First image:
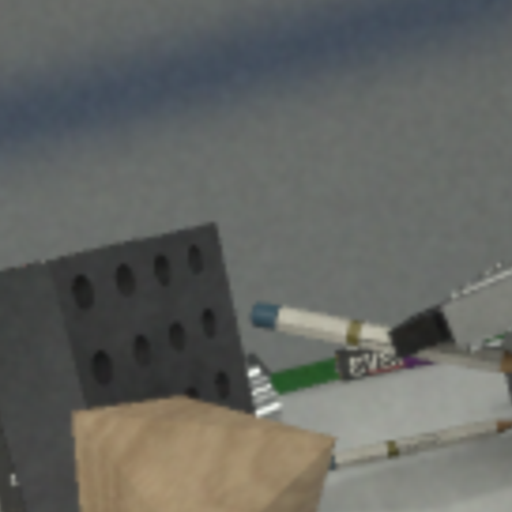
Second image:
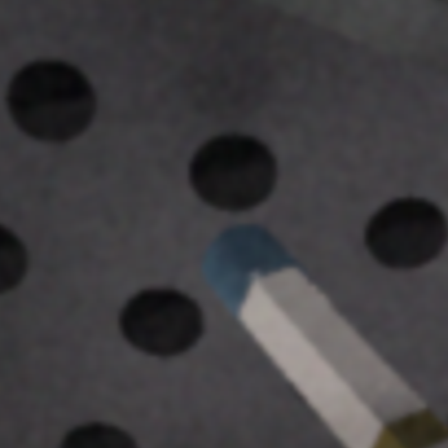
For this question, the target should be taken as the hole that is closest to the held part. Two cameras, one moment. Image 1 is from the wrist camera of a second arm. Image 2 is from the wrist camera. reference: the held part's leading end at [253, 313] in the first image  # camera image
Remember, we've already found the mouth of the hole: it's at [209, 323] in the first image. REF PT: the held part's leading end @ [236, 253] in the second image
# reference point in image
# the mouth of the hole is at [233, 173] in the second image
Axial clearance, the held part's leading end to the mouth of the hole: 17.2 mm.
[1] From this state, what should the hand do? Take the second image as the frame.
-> Swing the held part's rear end 20° left and 5° to the near side, pivoting on its leading end. Move the held part 0.9 mm right. Then guide it straight in.
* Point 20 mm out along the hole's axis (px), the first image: [262, 314]
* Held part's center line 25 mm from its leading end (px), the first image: [328, 327]
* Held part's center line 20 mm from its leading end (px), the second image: [334, 367]
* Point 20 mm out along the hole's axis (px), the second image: [247, 266]
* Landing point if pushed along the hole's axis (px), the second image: [225, 174]
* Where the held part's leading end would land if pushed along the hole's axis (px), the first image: [208, 321]
